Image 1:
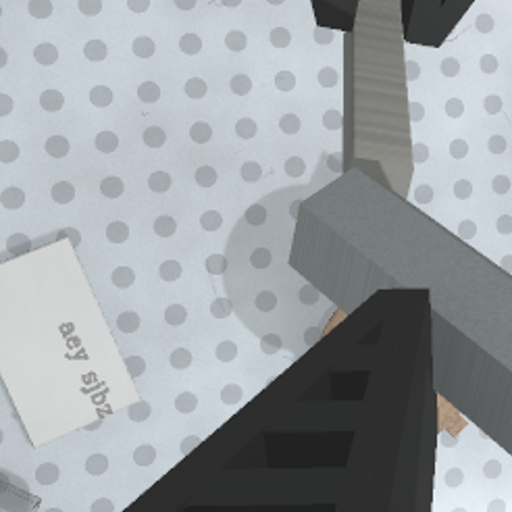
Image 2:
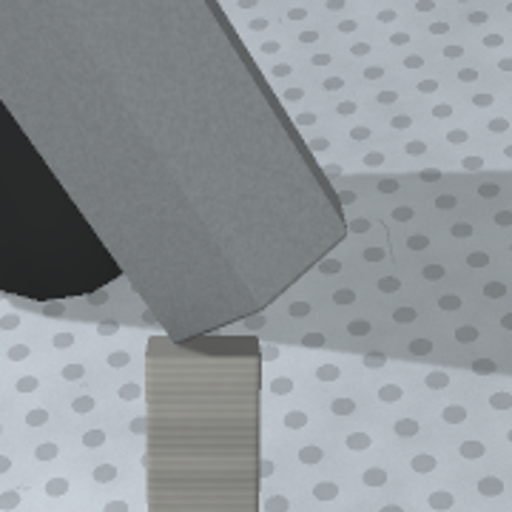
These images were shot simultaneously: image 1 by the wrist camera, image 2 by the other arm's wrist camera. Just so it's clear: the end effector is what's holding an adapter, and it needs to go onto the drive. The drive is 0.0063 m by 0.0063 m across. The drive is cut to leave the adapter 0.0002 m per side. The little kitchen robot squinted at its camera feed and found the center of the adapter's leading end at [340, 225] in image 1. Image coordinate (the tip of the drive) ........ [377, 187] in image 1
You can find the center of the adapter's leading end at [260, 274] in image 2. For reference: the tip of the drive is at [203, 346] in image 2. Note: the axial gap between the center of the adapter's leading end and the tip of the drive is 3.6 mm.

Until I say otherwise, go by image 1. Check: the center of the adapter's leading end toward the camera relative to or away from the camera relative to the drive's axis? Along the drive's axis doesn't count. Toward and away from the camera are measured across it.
away

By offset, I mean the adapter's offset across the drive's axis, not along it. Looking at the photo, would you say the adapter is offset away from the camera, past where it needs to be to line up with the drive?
Yes

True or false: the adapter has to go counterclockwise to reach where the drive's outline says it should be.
True.

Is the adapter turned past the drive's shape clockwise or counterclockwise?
clockwise
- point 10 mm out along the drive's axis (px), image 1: [379, 246]
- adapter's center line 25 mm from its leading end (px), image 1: [506, 355]
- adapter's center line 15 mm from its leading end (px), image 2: [106, 41]
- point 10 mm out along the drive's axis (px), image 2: [203, 159]
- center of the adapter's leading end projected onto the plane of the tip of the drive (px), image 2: [259, 337]
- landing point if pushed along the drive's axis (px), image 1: [340, 204]

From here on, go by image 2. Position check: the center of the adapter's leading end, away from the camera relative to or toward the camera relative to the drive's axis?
away

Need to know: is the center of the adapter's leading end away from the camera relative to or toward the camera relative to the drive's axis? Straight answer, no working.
away
